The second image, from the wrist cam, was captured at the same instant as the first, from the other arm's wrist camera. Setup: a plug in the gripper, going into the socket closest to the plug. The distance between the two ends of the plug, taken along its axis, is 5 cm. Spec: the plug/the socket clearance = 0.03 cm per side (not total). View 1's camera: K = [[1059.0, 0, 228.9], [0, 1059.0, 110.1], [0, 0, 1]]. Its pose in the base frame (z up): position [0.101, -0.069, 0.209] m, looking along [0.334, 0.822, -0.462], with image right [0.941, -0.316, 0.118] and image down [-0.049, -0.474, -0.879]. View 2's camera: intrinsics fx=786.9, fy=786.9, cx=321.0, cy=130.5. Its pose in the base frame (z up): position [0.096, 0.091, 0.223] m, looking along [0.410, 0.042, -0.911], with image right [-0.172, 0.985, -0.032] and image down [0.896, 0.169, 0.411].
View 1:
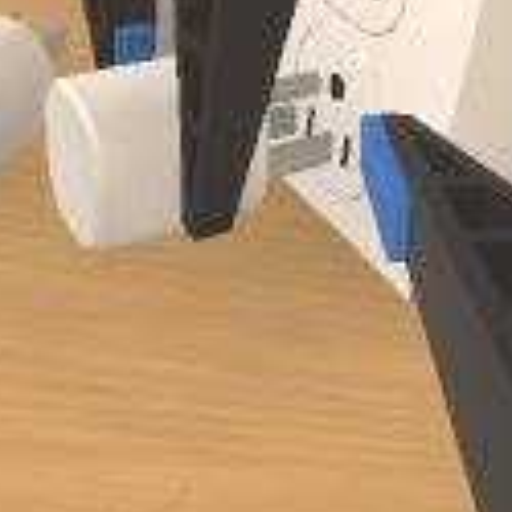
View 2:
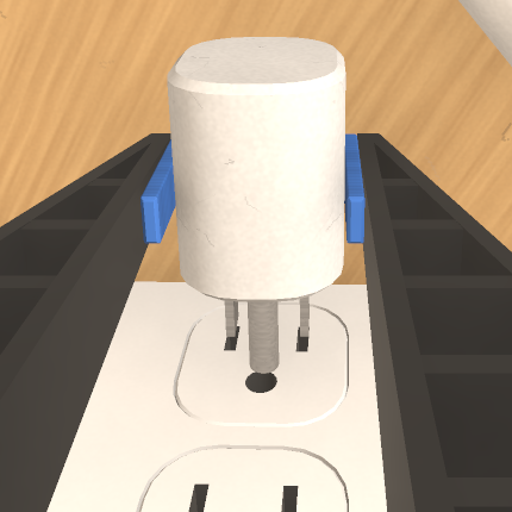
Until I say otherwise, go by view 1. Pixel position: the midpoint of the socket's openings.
(331, 113)
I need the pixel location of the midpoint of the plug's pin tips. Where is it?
(314, 109)
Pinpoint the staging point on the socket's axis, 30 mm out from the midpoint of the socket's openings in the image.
(195, 136)
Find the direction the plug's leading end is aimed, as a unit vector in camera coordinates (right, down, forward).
[0.88, -0.20, 0.43]
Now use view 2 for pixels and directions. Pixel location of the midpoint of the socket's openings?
(264, 357)
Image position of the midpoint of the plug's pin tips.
(266, 345)
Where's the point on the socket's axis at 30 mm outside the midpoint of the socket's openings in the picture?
(257, 206)
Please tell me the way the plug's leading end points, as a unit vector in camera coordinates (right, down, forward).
[0.00, 0.94, 0.34]
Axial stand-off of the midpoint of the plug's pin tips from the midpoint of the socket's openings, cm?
0.38 cm
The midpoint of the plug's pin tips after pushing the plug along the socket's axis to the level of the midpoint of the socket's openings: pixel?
(267, 362)
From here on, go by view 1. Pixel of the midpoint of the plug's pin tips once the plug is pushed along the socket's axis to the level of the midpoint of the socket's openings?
(331, 106)
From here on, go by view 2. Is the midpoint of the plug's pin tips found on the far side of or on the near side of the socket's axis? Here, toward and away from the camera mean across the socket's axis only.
near side
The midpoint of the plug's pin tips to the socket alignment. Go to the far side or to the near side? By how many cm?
far side, 0.13 cm
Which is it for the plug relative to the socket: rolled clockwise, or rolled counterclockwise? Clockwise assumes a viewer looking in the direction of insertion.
counterclockwise
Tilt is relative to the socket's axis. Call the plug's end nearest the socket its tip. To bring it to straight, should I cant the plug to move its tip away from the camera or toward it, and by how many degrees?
Tip away from the camera, 4°
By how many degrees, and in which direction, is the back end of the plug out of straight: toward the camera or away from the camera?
4°, away from the camera
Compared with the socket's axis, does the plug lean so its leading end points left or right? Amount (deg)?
left, 1°
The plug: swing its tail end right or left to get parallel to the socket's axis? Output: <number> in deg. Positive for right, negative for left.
-1
